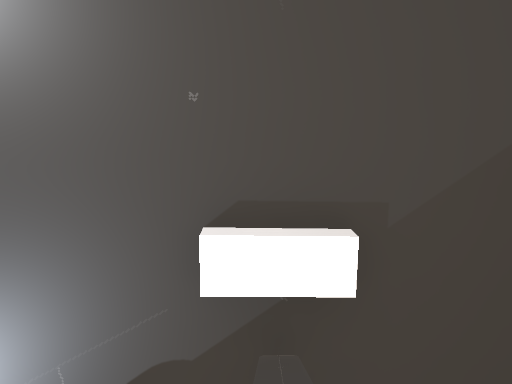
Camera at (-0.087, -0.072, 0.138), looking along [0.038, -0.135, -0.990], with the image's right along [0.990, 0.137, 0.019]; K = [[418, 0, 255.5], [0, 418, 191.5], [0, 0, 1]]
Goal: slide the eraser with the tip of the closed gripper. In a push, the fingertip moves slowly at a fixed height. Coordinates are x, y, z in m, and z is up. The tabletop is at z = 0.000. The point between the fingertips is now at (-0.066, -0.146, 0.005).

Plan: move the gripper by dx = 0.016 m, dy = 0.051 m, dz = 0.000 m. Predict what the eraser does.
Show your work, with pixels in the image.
The push goes from (278, 360) to (348, 219).
In the image, it goes mostly up.
The center of mass is at (277, 261).
The push's line passes right of the center of mass.
Pushing up, right of the center of mass, turns it counterclockwise.
Answer: It slides, and turns counterclockwise by about 45° (seen from above).
